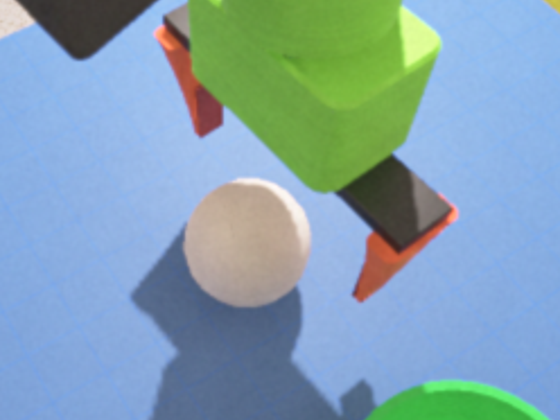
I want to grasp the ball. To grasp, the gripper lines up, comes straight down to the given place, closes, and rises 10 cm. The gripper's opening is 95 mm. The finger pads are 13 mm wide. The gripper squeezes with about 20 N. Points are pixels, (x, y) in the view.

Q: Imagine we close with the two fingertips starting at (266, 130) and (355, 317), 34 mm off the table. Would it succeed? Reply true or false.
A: false
